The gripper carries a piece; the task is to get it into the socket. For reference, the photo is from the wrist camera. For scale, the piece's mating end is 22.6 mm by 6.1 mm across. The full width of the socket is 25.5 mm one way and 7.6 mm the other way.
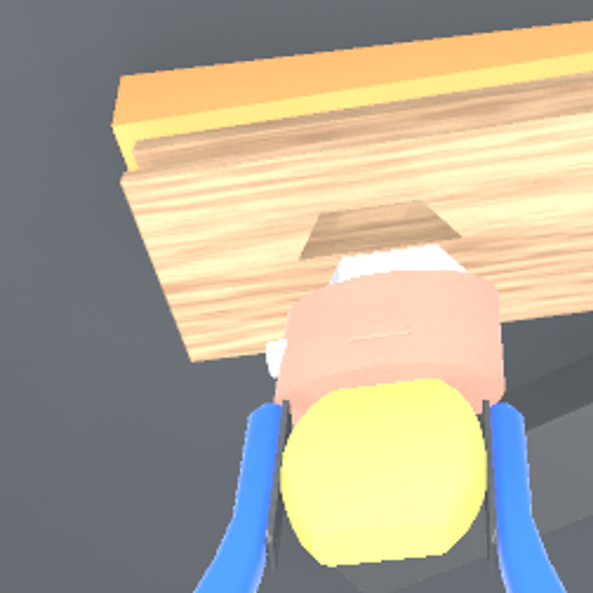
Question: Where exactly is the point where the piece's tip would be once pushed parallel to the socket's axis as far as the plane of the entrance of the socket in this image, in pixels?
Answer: [395, 232]
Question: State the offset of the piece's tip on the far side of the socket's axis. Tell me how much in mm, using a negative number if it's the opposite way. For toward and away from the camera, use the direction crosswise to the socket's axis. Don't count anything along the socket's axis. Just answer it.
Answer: 0.5
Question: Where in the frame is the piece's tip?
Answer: [393, 267]
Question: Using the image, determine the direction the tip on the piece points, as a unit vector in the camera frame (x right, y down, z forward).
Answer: [0.01, -0.67, 0.74]
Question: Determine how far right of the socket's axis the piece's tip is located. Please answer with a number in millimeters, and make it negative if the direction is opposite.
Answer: 3.1
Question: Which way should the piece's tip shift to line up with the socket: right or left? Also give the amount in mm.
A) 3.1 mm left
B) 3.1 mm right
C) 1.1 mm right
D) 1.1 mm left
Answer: A
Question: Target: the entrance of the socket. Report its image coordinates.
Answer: [375, 228]
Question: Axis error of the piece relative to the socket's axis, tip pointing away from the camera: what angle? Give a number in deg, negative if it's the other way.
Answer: 0
